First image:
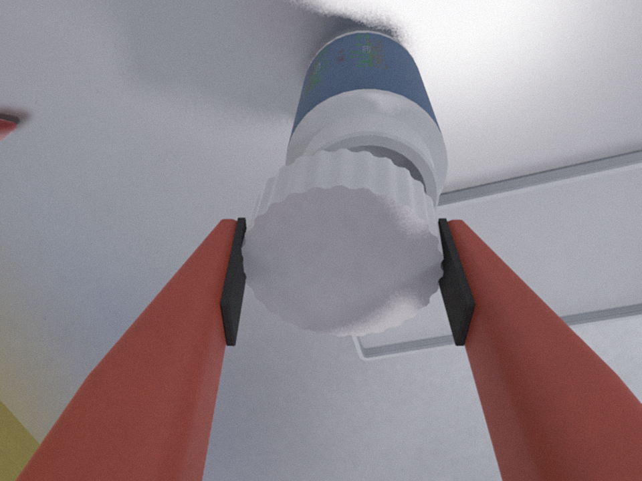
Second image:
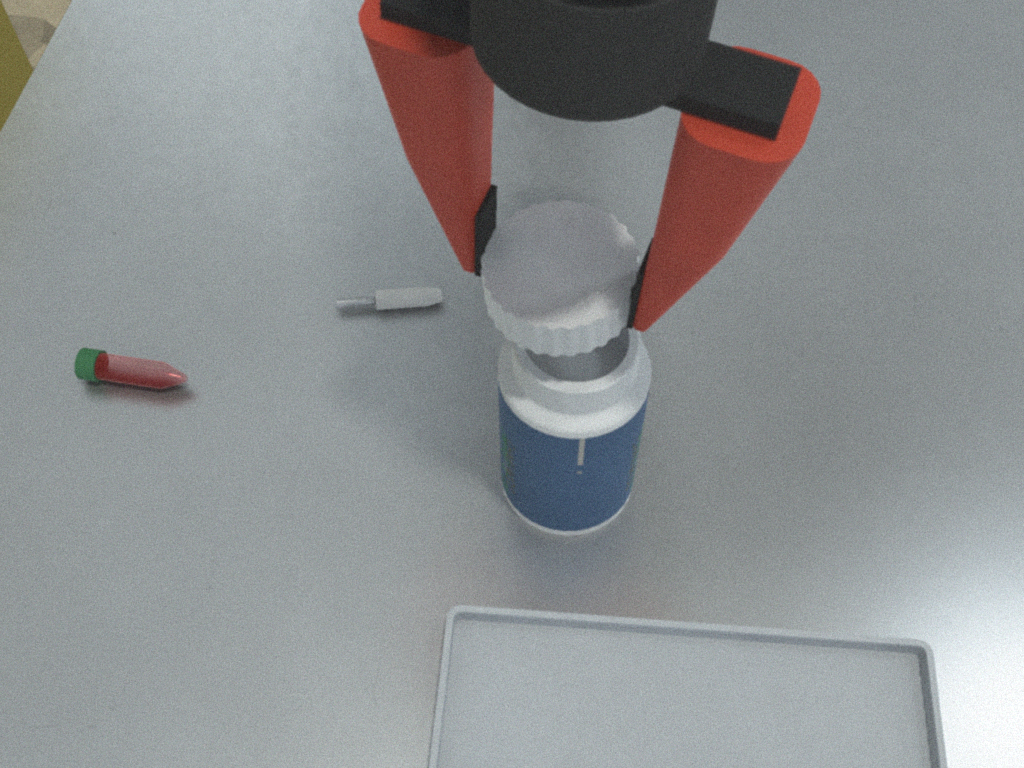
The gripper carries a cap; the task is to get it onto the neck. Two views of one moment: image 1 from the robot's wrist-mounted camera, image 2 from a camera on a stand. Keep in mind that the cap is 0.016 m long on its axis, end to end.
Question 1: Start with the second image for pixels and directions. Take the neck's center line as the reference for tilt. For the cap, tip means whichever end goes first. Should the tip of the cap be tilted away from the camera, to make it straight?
No
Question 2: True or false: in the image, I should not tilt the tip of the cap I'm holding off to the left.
False
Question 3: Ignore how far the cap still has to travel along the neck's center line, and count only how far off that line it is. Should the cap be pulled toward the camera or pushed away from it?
pulled
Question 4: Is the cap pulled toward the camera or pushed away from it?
pushed
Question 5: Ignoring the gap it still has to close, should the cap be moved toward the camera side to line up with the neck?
Yes
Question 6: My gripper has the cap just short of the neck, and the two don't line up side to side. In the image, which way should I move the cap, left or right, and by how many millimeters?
Right, 6.0 mm
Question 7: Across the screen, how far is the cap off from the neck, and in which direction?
6.0 mm to the left
